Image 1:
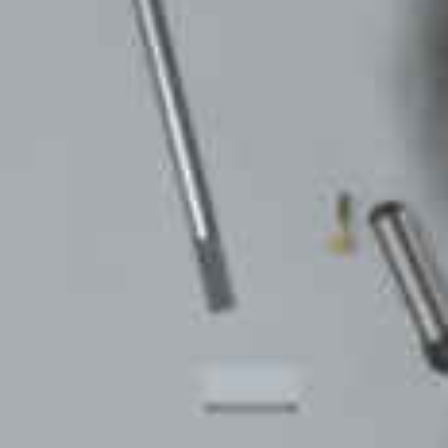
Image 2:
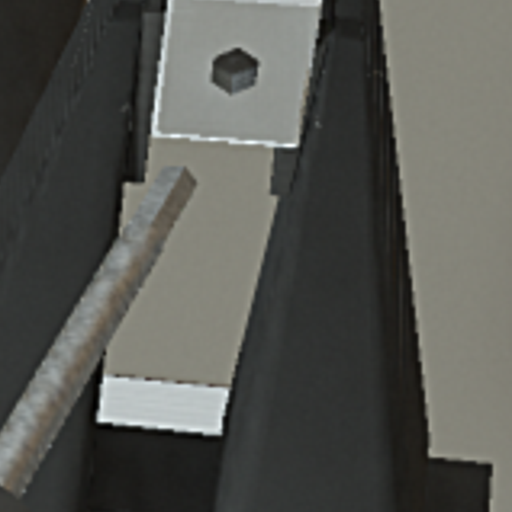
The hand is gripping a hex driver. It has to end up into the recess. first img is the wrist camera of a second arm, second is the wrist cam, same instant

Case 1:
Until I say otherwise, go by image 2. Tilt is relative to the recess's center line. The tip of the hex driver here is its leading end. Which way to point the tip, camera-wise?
Away from the camera.
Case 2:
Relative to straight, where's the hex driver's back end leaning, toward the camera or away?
It's leaning away from the camera.
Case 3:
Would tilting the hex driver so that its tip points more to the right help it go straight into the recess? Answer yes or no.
no
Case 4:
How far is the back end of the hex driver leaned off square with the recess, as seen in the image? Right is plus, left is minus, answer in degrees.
-15°
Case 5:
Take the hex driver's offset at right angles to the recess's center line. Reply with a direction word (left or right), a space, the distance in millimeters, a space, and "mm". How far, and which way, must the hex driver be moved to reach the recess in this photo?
right 4.2 mm
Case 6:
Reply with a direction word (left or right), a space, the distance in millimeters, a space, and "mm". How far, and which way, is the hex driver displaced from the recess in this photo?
left 4.2 mm
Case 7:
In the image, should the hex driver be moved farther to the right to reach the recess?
Yes
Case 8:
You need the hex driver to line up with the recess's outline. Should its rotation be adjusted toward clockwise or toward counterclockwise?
It should be adjusted toward counterclockwise.
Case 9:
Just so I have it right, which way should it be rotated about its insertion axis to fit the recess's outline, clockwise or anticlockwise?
Anticlockwise
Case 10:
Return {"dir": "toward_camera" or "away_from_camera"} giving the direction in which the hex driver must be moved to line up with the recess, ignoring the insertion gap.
{"dir": "toward_camera"}
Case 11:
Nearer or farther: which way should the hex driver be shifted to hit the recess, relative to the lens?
Nearer
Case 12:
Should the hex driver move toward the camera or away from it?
toward
